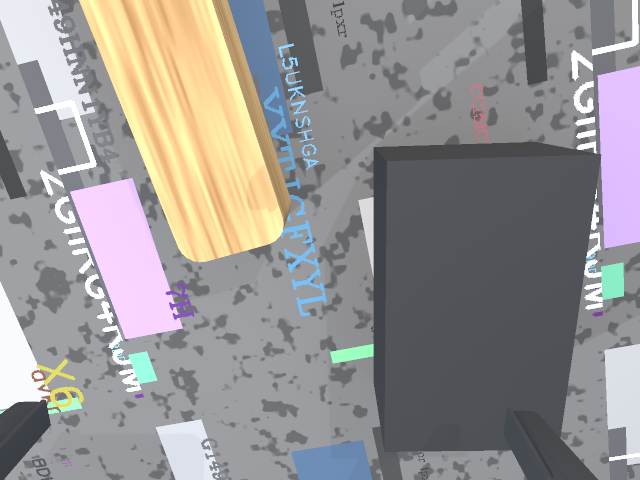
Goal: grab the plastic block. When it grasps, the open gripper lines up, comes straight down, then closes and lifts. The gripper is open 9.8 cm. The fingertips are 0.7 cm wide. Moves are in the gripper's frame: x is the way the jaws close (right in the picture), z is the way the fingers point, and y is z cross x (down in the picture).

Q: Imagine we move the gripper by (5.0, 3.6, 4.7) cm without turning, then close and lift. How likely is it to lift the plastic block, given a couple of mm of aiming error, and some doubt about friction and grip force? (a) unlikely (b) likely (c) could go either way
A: a
